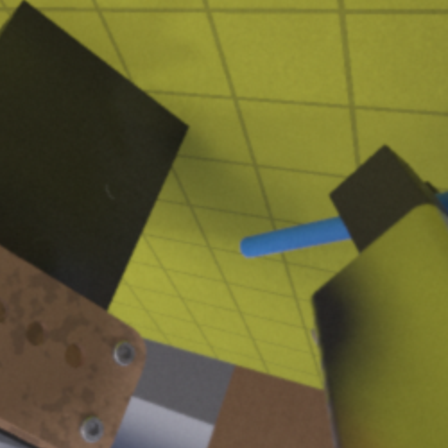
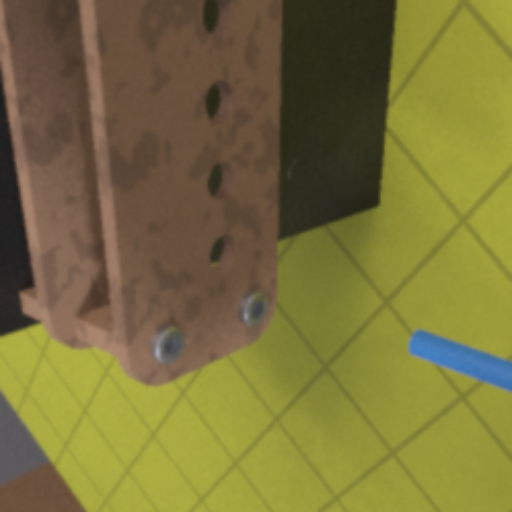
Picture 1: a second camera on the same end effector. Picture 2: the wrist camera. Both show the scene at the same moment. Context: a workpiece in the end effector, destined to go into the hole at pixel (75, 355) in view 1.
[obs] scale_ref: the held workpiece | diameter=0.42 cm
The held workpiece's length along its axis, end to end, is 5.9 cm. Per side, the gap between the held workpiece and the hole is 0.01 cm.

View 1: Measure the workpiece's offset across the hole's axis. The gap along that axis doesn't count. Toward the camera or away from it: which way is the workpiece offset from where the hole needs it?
Away
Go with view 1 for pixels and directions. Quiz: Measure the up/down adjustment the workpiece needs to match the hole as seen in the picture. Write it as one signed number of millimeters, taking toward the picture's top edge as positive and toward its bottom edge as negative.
-16 mm
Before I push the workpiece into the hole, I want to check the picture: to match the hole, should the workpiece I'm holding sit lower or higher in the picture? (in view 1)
lower
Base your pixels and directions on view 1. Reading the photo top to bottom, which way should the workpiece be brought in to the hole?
Toward the bottom
